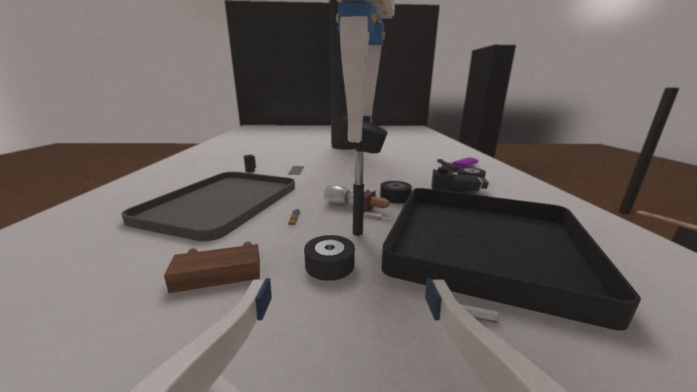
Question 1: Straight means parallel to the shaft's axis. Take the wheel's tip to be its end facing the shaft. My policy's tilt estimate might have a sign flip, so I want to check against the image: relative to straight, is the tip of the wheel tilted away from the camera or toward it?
The tip is tilted away from the camera.

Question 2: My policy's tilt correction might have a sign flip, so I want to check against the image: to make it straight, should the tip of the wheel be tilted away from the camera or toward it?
The tip should be tilted toward the camera.

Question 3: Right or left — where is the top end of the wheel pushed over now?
It is pushed over to the right.

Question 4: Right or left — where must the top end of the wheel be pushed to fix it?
It must be pushed to the left.
